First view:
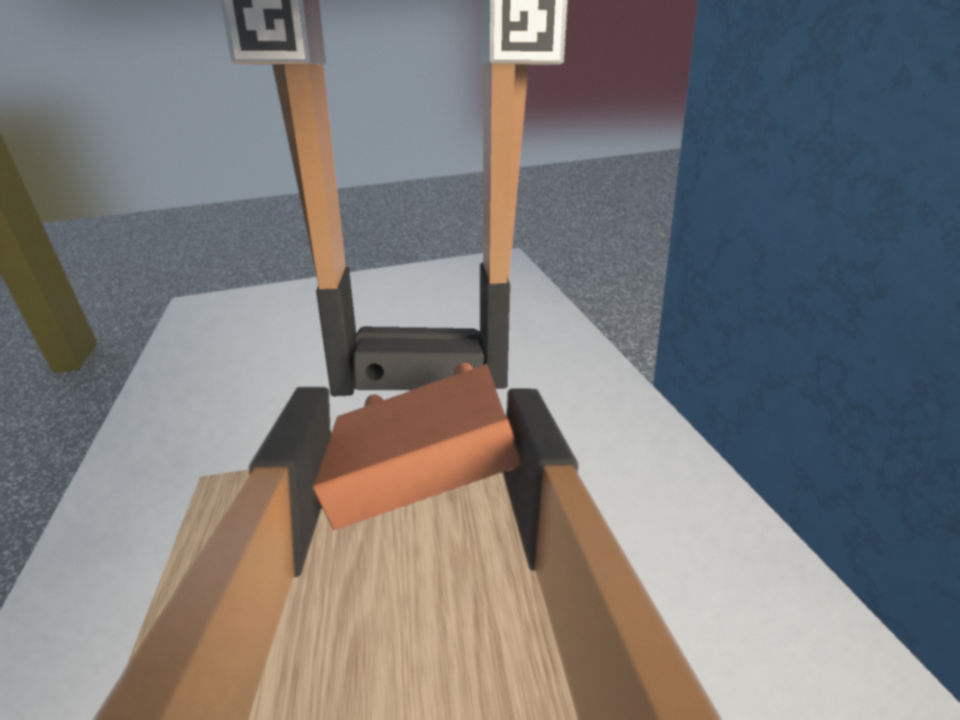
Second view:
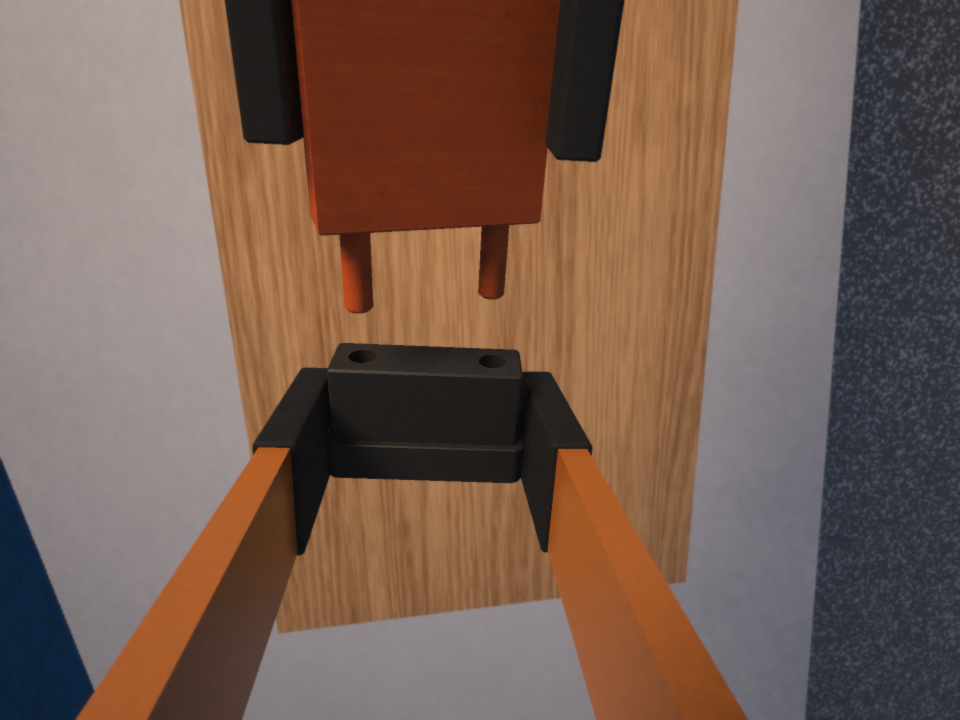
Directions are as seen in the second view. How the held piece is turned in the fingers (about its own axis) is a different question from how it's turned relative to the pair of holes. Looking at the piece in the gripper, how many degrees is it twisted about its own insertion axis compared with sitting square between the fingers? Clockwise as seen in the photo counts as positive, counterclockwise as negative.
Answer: -20.8°

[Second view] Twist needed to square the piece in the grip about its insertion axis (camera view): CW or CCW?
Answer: CW

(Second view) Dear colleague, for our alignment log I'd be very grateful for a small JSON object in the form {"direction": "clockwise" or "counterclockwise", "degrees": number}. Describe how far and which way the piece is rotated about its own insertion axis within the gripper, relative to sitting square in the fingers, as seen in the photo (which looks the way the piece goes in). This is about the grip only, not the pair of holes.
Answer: {"direction": "counterclockwise", "degrees": 20.8}

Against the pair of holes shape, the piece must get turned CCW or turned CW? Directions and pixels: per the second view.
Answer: CW

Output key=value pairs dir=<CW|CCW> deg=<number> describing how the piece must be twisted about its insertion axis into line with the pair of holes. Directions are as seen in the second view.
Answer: dir=CW deg=20.8
